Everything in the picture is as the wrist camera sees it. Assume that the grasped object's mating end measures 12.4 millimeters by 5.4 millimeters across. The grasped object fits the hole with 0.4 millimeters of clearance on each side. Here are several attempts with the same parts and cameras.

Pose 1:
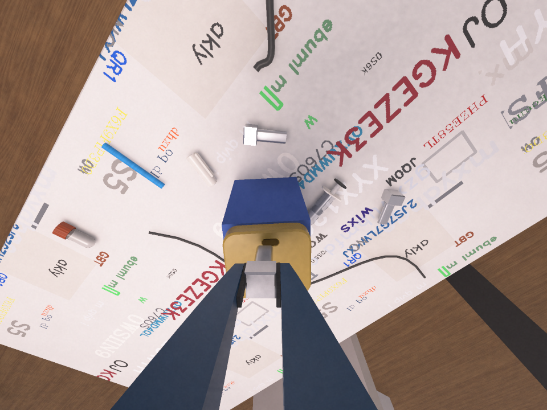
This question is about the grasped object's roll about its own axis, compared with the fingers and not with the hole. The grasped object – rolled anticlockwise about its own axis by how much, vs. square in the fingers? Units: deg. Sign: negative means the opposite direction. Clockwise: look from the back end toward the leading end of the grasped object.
0
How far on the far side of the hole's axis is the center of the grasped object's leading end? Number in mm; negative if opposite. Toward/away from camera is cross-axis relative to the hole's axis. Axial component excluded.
0.4
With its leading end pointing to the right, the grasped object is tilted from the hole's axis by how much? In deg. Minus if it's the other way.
3
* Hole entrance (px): (270, 242)
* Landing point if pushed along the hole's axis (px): (265, 243)
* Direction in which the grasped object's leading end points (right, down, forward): [0.02, -0.32, 0.95]

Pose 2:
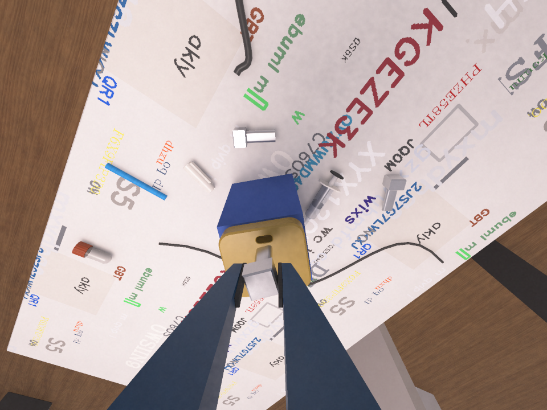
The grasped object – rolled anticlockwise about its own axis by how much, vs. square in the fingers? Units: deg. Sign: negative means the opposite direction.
15
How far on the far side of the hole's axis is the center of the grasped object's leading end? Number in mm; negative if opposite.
2.7
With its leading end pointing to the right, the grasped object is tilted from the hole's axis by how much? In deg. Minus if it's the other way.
0
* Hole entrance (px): (264, 239)
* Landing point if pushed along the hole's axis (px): (264, 242)
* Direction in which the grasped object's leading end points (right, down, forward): [0.00, -0.29, 0.96]

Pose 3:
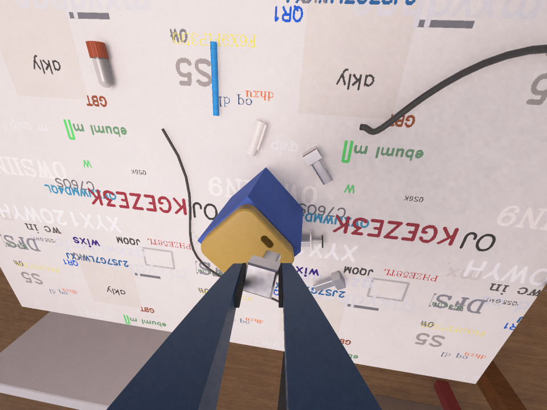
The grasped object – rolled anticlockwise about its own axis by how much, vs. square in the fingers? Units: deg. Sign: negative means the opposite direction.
-13
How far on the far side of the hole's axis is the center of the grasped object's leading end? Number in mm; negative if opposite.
-4.3
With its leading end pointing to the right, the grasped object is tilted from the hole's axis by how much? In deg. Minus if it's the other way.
10
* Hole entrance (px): (267, 242)
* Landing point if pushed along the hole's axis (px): (273, 237)
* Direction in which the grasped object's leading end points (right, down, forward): [0.17, -0.13, 0.98]

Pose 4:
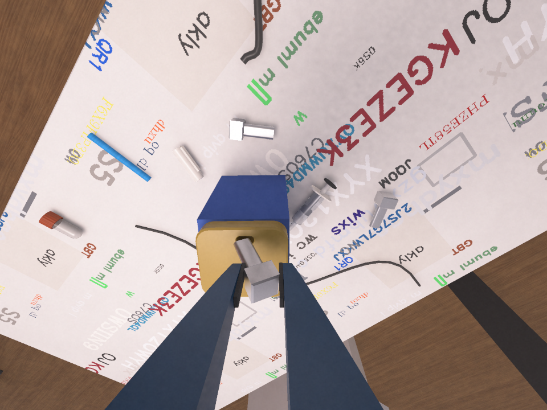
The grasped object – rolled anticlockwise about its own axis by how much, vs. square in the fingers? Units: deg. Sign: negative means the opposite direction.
-4
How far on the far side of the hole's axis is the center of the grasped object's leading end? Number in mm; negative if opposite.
-0.3
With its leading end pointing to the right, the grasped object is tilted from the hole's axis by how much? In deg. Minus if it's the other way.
-29
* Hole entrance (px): (244, 240)
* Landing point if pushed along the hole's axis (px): (242, 239)
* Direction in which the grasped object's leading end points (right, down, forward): [-0.42, -0.52, 0.74]

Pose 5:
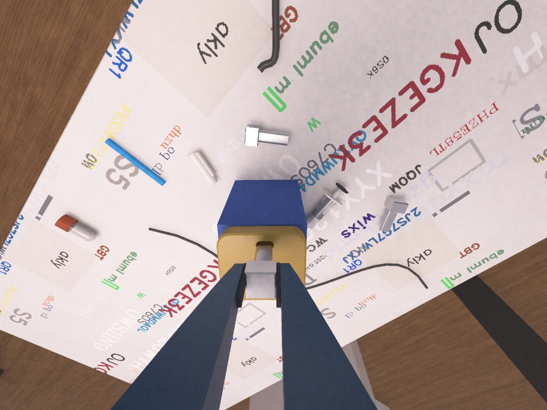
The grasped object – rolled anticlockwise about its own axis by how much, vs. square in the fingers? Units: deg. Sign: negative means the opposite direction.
0
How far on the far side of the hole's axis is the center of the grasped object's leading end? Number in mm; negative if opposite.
0.0
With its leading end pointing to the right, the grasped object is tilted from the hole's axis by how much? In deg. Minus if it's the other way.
0
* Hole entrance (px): (264, 245)
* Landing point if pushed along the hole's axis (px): (264, 245)
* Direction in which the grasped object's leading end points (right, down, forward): [0.01, -0.31, 0.95]

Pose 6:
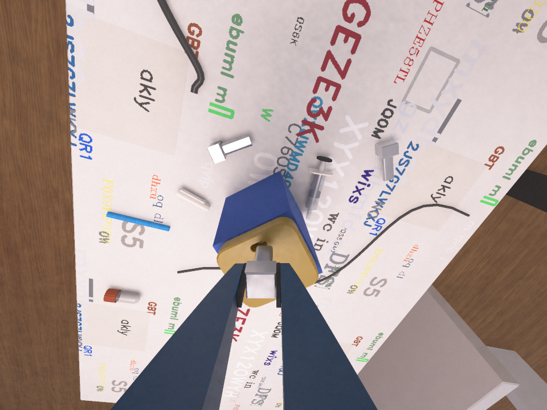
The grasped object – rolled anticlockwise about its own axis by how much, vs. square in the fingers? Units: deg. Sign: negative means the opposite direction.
0
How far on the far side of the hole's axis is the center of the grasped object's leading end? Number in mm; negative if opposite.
-2.4
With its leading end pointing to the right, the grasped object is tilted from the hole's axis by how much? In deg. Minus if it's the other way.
0
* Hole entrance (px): (258, 246)
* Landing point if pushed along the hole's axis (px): (264, 244)
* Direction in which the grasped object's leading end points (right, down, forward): [0.01, -0.31, 0.95]

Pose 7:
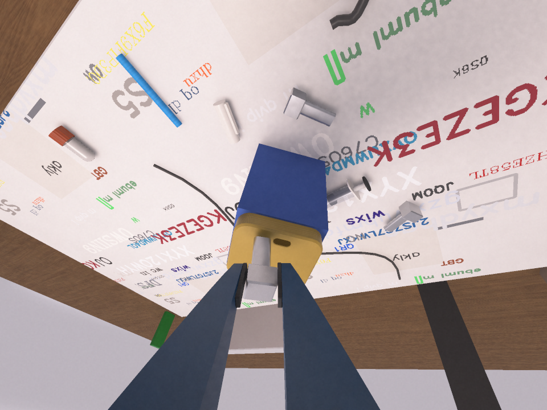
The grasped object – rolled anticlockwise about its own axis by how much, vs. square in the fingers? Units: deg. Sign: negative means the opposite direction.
-13
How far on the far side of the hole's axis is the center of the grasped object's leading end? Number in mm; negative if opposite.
-4.1
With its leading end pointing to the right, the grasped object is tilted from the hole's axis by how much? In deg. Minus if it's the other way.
-5
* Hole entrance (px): (282, 243)
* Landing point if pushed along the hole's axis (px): (262, 236)
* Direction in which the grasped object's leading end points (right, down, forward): [0.00, -0.58, 0.81]

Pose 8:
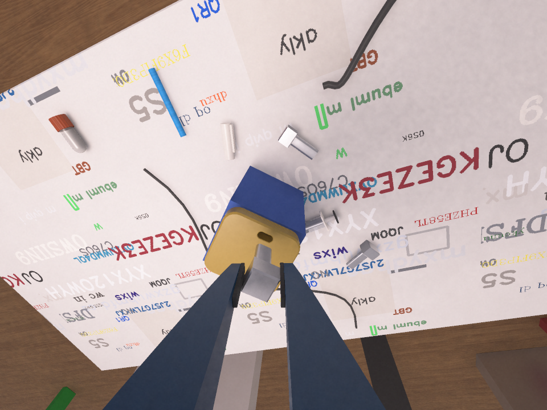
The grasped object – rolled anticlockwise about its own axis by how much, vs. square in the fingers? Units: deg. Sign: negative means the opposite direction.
-27
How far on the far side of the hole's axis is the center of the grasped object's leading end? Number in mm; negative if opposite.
0.0
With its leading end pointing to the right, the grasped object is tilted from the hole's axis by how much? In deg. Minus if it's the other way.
0
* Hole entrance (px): (265, 237)
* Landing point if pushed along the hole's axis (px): (265, 237)
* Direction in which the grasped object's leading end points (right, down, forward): [0.01, -0.31, 0.95]
